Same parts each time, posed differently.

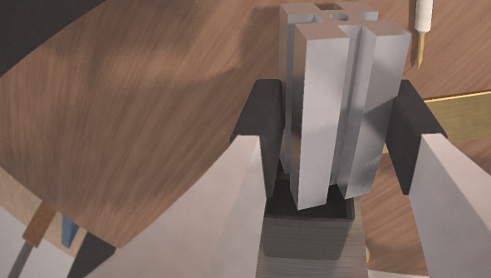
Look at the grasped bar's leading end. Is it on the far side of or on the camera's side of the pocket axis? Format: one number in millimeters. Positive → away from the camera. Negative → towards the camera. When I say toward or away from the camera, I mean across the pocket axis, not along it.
+2

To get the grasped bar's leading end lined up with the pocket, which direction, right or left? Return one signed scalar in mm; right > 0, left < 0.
-6

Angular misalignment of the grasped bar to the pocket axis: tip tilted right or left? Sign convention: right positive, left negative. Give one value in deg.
+1

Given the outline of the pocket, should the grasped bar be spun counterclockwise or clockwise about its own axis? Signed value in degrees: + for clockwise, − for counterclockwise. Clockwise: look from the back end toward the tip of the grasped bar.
+19

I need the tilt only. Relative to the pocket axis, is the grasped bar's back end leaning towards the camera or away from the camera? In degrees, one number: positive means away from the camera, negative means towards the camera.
+1

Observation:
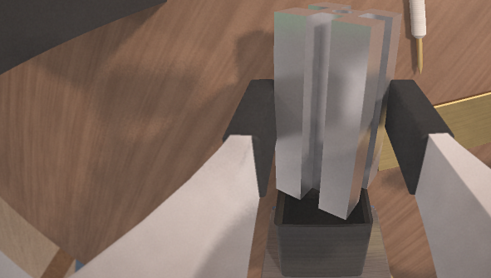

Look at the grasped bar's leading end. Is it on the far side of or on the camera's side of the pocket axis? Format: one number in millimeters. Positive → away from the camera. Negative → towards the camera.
-1

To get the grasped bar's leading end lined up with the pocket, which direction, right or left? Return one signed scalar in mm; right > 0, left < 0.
-2

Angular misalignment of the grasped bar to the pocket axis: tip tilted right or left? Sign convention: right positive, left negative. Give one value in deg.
-3

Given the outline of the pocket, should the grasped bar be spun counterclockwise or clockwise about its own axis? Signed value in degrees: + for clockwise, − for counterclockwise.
-31

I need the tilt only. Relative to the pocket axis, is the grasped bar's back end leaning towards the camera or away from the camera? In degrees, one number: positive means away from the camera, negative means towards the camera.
0

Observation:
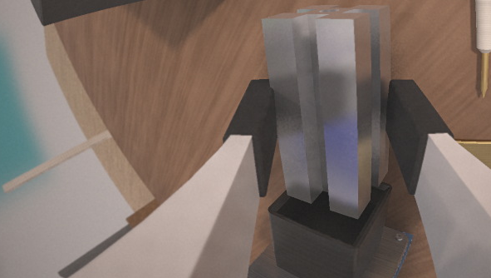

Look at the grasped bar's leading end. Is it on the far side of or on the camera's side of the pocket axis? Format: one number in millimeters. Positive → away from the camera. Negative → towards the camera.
+5

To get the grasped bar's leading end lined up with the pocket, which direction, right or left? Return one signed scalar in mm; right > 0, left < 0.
-2

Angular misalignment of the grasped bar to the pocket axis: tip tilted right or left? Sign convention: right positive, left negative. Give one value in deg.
+5

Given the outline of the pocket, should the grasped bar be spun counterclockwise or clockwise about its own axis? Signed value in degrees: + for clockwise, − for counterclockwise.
-1

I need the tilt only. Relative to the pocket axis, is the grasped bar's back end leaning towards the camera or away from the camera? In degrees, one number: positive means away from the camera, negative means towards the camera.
+2

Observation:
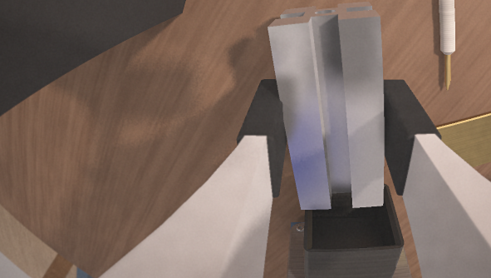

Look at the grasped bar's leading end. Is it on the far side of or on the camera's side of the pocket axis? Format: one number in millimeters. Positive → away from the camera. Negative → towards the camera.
+6

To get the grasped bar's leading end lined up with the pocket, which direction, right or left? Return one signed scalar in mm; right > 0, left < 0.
+5

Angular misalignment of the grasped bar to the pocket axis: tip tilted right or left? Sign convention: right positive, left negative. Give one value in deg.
+7

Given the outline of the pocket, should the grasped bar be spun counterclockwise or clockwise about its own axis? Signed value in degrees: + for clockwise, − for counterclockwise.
-4

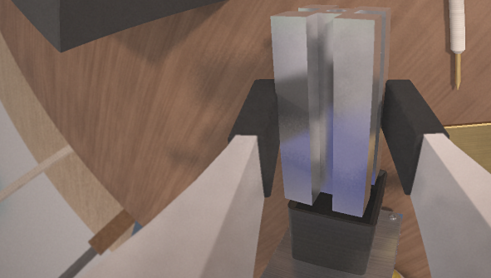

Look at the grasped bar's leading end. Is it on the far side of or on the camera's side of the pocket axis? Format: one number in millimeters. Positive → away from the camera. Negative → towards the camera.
-10

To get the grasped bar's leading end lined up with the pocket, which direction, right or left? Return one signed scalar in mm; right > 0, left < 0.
+3

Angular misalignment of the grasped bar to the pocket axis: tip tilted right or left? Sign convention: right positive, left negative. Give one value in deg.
+1

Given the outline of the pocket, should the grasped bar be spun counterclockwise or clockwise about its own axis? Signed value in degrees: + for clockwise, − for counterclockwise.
-3

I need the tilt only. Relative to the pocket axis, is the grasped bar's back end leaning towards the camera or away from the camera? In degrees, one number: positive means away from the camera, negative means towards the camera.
+2

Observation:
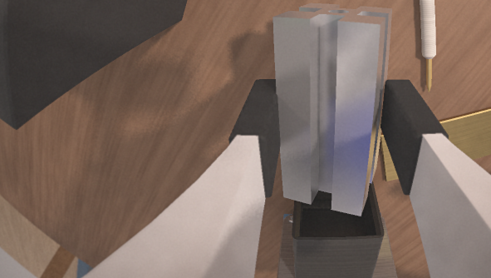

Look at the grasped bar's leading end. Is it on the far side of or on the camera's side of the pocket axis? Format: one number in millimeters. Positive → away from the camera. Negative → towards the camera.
-3

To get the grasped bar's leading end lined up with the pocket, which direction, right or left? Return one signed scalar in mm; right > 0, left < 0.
+2

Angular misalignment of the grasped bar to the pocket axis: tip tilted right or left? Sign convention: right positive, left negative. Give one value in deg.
0

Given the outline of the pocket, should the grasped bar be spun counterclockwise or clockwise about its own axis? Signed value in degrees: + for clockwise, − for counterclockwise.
-20

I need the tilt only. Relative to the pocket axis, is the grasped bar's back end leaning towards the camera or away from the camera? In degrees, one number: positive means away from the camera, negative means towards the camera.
+1

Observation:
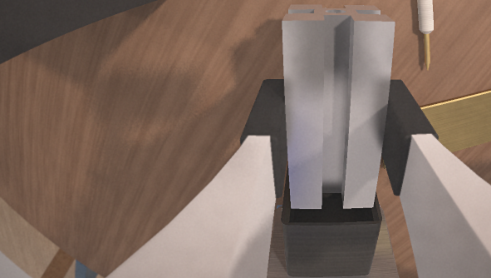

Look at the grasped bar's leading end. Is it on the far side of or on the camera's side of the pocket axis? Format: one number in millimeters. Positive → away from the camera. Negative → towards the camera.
0

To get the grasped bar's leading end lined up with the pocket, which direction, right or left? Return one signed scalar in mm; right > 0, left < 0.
0

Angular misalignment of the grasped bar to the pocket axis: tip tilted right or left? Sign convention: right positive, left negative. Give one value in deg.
0

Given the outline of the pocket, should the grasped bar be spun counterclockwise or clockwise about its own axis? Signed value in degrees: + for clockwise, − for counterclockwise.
0

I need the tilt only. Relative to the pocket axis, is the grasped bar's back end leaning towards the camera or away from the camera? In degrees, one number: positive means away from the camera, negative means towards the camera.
0

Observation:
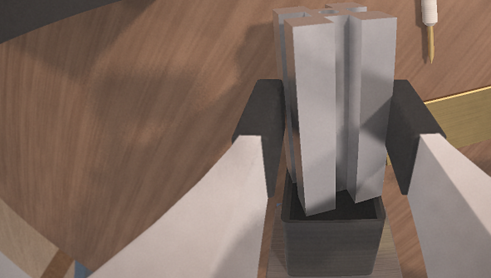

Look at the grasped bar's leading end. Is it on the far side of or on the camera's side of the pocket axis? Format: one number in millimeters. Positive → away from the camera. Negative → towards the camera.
+3

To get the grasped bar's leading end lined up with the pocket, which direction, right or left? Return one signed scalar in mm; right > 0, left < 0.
0

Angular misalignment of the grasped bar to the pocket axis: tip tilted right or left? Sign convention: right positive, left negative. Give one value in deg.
+2

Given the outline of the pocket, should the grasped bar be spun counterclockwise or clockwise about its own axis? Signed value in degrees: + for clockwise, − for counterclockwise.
+17

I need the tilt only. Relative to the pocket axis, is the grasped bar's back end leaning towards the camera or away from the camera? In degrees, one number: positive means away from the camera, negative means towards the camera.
-1
